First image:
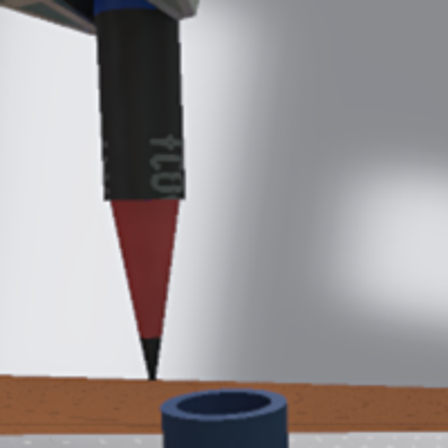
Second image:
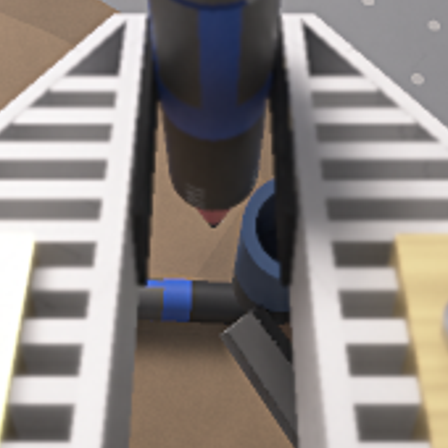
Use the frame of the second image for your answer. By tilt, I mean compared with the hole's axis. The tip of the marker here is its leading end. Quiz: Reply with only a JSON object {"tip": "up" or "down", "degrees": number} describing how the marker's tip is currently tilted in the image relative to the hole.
{"tip": "down", "degrees": 3}
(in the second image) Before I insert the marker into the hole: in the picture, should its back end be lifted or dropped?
Dropped
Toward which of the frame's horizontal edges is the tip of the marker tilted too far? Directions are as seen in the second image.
Toward the bottom edge
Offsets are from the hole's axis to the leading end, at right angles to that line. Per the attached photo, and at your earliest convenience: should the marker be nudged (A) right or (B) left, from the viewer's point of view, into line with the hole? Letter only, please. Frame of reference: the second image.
A
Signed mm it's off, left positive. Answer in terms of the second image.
12.9 mm
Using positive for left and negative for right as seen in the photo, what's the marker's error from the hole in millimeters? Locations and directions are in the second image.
+12.9 mm
